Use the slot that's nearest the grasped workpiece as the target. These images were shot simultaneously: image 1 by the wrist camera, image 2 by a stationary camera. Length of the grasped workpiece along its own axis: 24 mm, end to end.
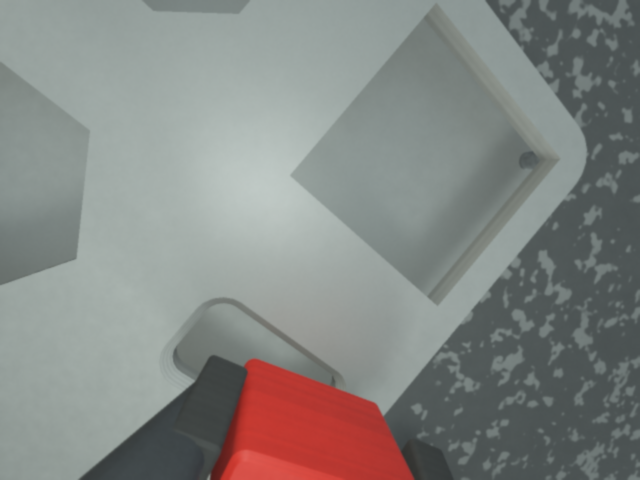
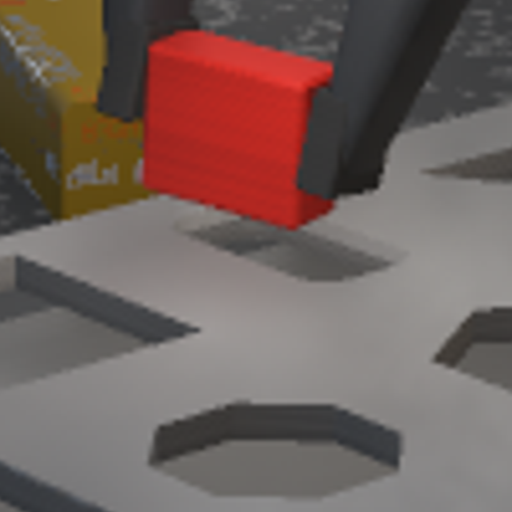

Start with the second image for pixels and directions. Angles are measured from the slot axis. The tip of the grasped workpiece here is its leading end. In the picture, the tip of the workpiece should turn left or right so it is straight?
right

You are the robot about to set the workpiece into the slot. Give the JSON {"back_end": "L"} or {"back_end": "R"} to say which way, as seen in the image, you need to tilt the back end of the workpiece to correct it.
{"back_end": "L"}

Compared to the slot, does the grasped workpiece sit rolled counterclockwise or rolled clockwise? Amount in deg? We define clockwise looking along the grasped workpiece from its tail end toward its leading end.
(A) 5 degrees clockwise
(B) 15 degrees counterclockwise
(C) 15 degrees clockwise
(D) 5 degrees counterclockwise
B

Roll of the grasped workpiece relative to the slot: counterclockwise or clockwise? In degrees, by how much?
Counterclockwise, 15 degrees

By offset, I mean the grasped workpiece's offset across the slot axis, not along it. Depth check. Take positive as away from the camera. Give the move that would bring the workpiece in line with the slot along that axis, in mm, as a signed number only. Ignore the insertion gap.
-6

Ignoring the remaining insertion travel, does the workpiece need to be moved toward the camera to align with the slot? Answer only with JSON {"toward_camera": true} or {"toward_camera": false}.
{"toward_camera": true}
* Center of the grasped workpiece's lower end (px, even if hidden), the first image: [304, 405]
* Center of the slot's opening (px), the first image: [259, 378]
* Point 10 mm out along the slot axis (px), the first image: [260, 409]
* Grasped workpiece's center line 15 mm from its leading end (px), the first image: [313, 465]
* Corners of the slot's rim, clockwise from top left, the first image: [218, 298], [345, 388], [295, 448], [160, 366]
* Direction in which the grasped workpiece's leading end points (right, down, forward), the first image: [-0.15, -0.13, 0.98]
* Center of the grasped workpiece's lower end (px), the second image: [237, 200]
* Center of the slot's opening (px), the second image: [289, 240]
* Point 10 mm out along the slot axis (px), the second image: [290, 180]
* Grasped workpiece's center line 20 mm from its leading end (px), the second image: [243, 82]
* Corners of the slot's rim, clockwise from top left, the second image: [173, 224], [258, 201], [407, 256], [322, 281]
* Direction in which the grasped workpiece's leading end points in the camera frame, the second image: [-0.06, 0.98, 0.21]
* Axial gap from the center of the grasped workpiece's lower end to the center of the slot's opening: 5 mm
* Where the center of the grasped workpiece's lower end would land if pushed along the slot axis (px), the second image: [236, 228]
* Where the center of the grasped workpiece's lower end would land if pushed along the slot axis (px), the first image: [301, 391]

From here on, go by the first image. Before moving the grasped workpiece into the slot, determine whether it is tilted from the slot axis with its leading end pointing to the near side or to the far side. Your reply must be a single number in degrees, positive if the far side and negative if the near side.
1
